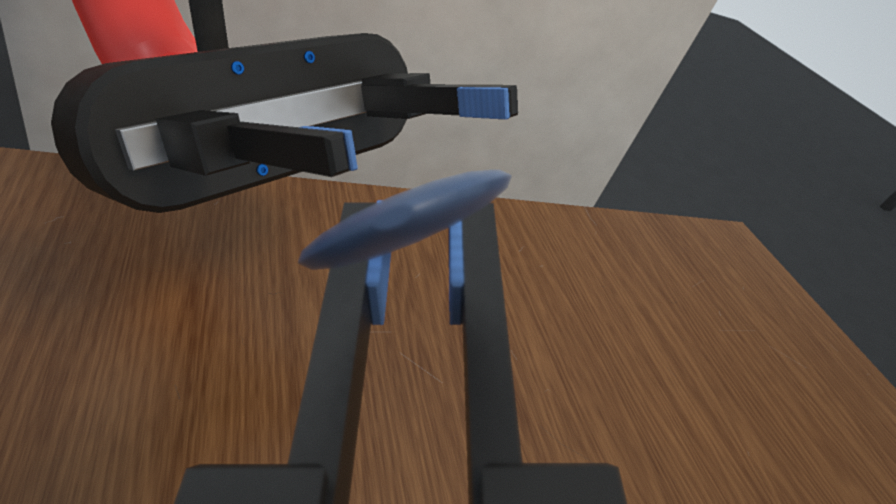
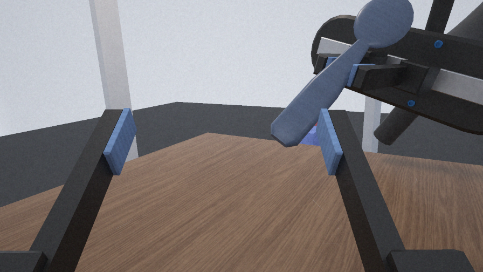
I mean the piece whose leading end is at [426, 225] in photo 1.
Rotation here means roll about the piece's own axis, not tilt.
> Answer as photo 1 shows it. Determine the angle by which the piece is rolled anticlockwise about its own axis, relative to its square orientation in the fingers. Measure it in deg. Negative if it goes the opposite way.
23
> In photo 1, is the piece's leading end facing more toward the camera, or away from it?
away
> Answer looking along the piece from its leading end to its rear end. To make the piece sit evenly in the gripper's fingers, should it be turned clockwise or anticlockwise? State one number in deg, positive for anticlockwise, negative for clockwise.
23
